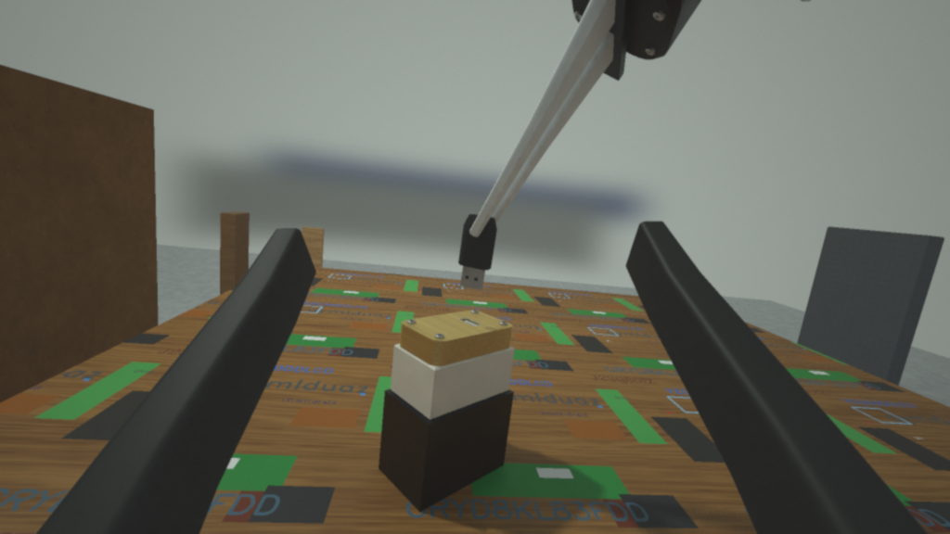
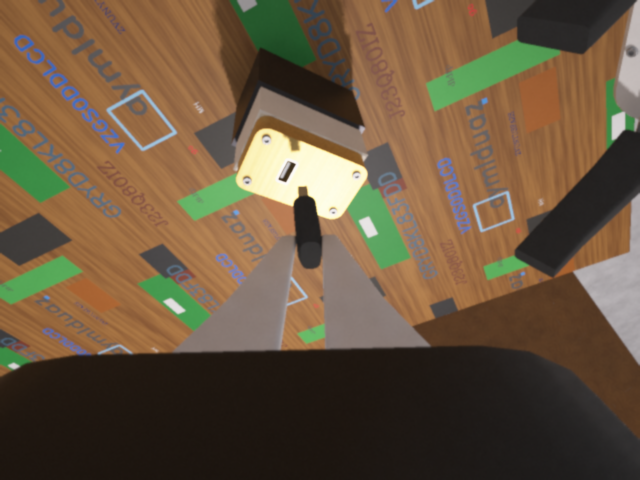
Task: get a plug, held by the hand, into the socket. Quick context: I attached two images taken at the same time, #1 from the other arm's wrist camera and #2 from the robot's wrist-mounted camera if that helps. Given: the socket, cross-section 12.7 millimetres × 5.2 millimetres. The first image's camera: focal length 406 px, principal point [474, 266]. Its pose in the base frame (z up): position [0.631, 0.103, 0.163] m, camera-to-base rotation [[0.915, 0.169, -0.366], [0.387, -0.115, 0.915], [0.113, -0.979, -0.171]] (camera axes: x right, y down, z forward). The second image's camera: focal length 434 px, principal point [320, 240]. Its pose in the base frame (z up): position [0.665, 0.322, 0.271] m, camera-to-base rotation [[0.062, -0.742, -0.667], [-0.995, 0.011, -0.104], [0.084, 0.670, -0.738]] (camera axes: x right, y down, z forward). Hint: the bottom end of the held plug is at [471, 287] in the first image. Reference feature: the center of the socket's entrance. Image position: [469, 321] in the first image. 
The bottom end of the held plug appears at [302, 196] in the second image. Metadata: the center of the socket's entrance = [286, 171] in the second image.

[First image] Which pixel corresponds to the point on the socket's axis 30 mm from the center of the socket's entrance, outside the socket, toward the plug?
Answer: [475, 271]
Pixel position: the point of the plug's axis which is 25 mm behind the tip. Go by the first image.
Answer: [477, 243]
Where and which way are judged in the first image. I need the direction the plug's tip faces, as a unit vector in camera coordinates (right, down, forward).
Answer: [-0.15, 0.97, 0.20]
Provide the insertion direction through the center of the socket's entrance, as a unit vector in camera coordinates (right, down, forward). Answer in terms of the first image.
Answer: [-0.11, 0.98, 0.17]
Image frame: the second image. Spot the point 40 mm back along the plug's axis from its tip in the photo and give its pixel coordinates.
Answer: [310, 255]
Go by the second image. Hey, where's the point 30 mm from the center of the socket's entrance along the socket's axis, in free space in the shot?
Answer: [288, 209]
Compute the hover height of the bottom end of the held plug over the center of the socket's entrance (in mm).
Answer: 22.0 mm
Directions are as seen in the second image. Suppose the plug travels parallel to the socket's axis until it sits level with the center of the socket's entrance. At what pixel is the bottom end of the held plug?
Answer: [300, 170]
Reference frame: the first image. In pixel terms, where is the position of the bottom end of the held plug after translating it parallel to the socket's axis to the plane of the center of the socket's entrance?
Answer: [467, 325]
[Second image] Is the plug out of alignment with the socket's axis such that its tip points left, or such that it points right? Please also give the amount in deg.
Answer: Left, 1.2°
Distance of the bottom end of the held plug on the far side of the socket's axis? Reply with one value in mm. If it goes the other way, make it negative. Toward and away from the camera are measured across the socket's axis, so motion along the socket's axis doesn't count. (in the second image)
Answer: -0.5
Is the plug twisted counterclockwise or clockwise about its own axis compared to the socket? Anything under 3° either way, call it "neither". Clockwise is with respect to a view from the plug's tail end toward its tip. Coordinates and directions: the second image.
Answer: Counterclockwise
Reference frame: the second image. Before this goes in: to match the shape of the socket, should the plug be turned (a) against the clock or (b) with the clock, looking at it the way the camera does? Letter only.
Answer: b
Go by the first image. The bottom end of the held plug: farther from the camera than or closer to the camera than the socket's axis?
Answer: Closer
